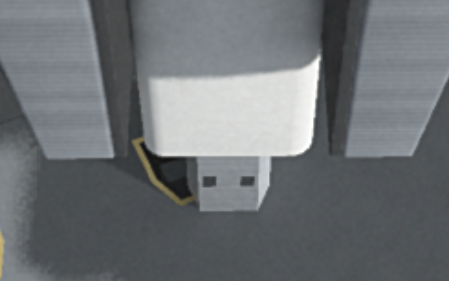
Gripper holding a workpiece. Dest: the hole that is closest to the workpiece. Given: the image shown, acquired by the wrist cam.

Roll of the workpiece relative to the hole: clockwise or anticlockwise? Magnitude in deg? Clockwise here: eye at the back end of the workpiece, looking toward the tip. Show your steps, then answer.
Across its tip, its midline runs from (188, 179) to (269, 179)
Matched to the hole, that would run from (191, 194) to (264, 164)
So it's rolled about 25° clockwise
So: Clockwise, 25°
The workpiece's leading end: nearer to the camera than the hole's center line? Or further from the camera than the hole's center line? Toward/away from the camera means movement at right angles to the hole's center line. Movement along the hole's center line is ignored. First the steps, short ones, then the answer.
Tip at (228, 179), hole at (193, 158)
Gap along the axis ≈ 0.2 mm
Pushed straight in, it lands at (228, 180)
Its miss has a component of 23.1 px nearer to the camera
Scale that way ≈ 8.62 px/mm
Offset = 23.1 / 8.62 = 2.7 mm
So: Nearer
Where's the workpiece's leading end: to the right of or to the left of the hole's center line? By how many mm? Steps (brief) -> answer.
Tip at (228, 179), hole at (193, 158)
Gap along the axis ≈ 0.2 mm
Pushed straight in, it lands at (228, 180)
Its miss has a component of 34.6 px to the right
Scale that way ≈ 10.04 px/mm
Offset = 34.6 / 10.04 = 3.4 mm
So: Right, 3.4 mm
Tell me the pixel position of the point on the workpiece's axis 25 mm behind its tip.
(227, 20)
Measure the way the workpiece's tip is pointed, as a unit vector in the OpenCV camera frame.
[0.02, 0.60, 0.80]
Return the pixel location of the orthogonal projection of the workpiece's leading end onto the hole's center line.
(193, 157)
